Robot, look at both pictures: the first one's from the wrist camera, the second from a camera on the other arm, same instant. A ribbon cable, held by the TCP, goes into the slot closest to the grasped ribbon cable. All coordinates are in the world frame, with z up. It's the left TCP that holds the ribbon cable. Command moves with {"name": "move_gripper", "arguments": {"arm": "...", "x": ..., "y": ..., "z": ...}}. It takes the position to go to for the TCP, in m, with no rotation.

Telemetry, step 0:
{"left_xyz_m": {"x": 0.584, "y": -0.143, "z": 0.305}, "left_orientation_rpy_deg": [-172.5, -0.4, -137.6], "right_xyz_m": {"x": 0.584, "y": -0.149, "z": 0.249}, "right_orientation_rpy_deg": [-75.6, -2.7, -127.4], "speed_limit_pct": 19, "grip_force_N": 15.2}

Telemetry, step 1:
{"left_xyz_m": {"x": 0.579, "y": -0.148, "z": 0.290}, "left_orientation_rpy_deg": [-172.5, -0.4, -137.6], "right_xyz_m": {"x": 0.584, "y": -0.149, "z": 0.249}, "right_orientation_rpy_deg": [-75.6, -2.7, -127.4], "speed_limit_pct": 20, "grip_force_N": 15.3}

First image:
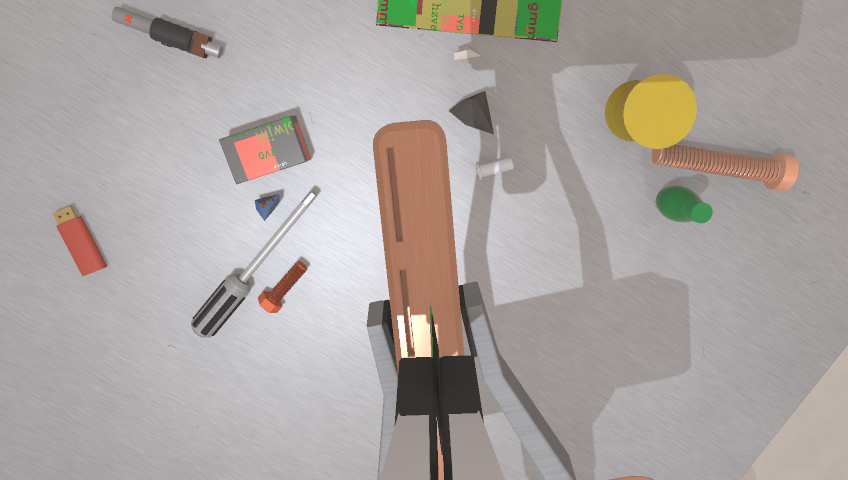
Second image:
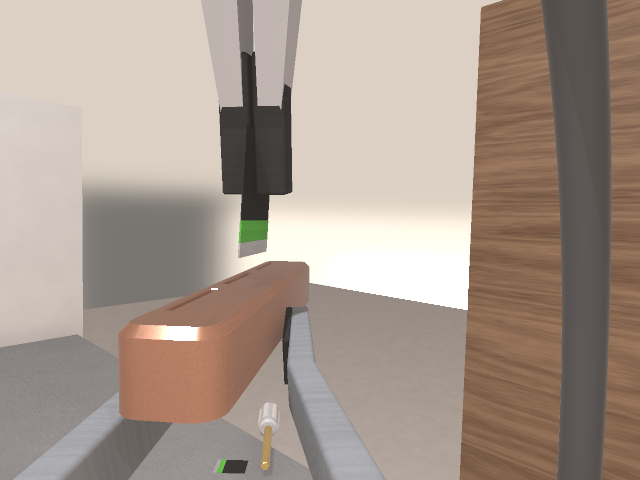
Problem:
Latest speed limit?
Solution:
20%
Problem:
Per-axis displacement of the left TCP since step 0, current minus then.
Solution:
{"x": -0.005, "y": -0.005, "z": -0.015}
